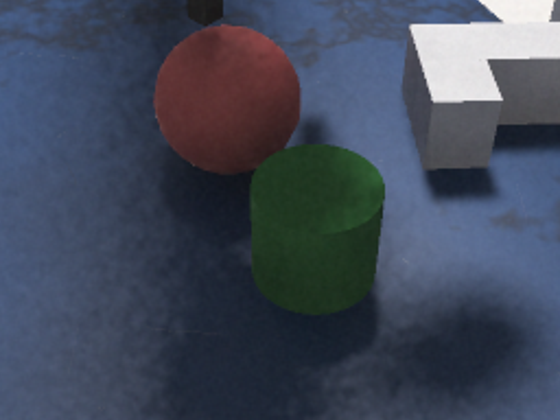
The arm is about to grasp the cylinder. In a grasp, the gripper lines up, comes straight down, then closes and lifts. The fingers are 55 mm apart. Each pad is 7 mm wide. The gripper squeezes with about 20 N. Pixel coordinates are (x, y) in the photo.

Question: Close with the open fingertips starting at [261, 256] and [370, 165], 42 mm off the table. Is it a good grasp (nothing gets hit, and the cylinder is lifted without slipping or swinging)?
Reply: No.
